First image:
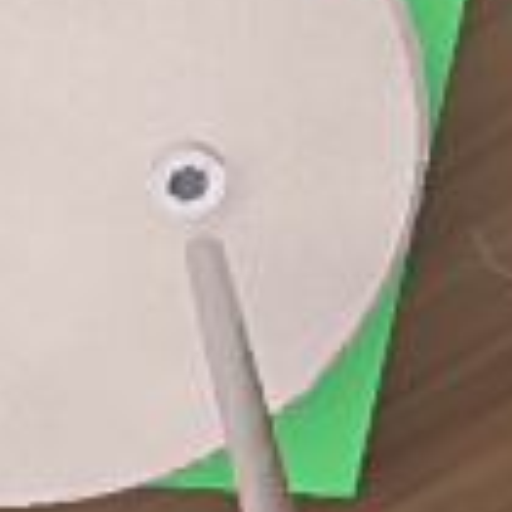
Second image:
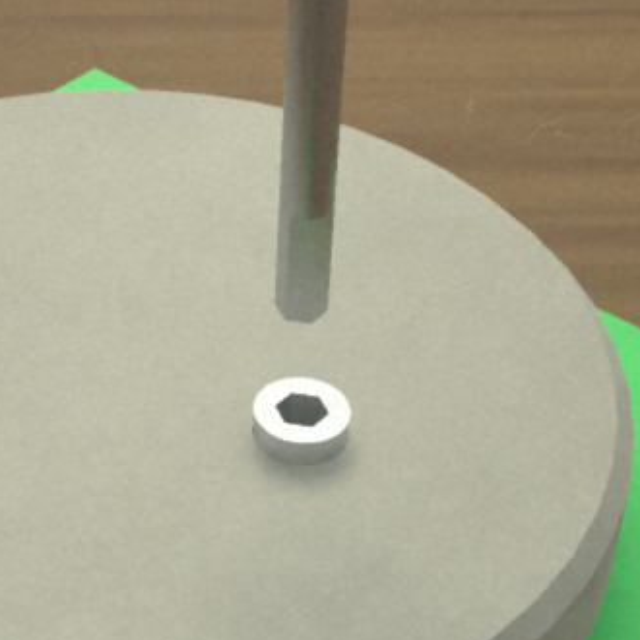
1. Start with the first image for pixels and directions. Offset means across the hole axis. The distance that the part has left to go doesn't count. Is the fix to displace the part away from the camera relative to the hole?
No

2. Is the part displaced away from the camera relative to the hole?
Yes

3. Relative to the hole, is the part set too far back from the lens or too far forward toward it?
Too far back from the lens, 1.4 mm.
